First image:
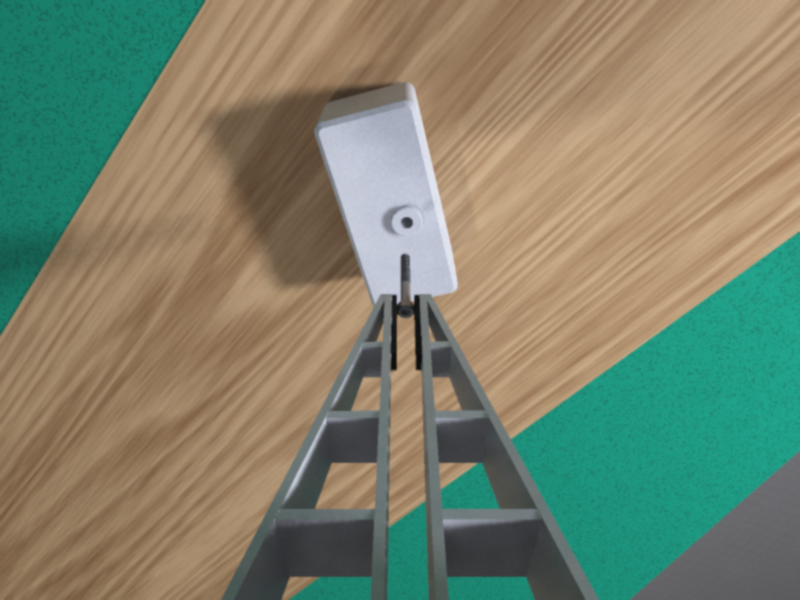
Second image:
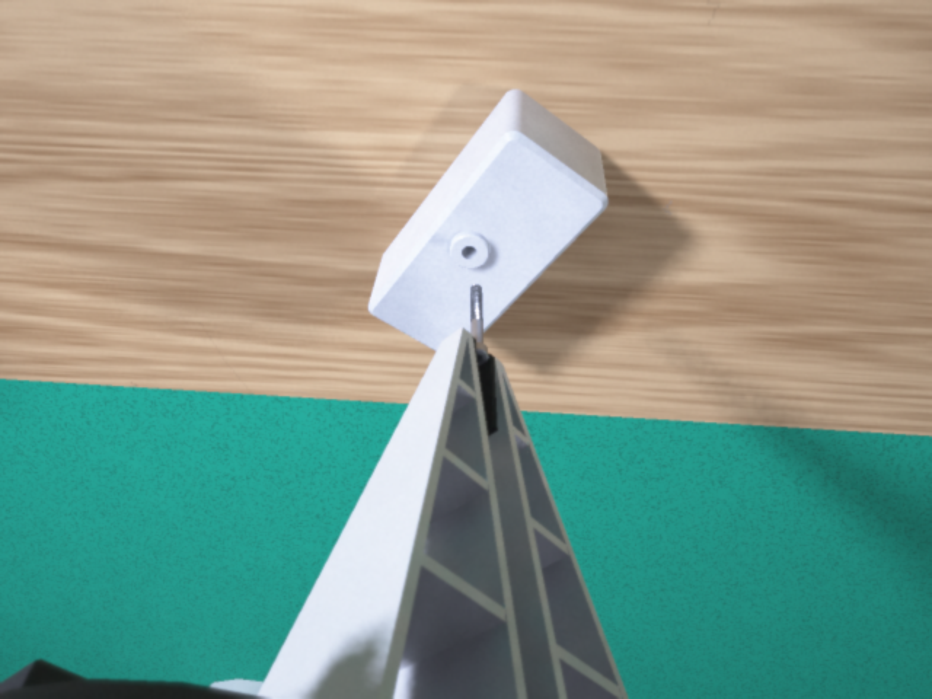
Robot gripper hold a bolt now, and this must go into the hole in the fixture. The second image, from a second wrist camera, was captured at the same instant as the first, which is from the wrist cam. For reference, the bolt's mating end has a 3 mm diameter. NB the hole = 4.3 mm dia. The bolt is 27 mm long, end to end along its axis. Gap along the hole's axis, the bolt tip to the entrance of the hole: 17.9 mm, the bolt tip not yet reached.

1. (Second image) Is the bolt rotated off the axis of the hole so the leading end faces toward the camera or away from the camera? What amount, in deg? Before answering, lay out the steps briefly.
If it were straight, the bolt would be seen about 36° from end-on
It's seen about 33° from end-on
Its rear end leans 36 - 33 = 3° toward the camera, so its leading end points away from the camera
So: 3 deg away
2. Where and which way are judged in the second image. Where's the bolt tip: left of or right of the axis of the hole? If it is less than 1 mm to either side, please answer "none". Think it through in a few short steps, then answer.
Leading end at [476, 288], hole at [469, 252]
Gap along the axis ≈ 17.9 mm
Pushed straight in, it lands at [480, 248]
Its miss has a component of 10.4 px right
Scale that way ≈ 3.82 px/mm
Offset = 10.4 / 3.82 = 2.7 mm
So: right
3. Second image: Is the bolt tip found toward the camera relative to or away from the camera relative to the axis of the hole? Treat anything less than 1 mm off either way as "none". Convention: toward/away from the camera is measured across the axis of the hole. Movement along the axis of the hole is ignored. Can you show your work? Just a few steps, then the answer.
The second image: leading end at [476, 288], hole at [469, 252]
The first image: leading end at [405, 257], hole at [406, 222]
Let g be the gap along the axis, d the offset away from the second image's camera, and s the offset to the right in the second image
s ≈ 2.7 mm
In the second image it looks 8.4 mm out along the axis: 0.55 g + 0.83 d - 0.01 s = 8.4
In the first image it looks 10.4 mm out along the axis: 0.42 g - 0.67 d + 0.62 s = 10.4
Solving: g = 18.0 mm, d = -1.8 mm
So: toward
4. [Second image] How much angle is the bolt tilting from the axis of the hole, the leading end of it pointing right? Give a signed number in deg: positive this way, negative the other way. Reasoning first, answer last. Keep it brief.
Leading end at [476, 288]
20 mm back along its center line: [477, 338]
If it were straight, that would be at [470, 342]
The difference has a component of 6.0 px right
At about 4.55 px/mm, that's 6.0 / 4.55 = 1.3 mm
Its rear end leans asin(1.3 / 20) = 4° that way, so its leading end points left
So: -4
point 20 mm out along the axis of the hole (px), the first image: [407, 251]
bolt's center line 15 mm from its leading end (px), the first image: [405, 286]
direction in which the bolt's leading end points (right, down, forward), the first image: [0.00, -0.61, 0.79]
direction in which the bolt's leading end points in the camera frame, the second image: [0.00, -0.61, 0.79]
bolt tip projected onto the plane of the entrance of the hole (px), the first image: [404, 231]
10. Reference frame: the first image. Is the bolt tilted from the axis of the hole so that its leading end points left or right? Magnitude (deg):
0 deg
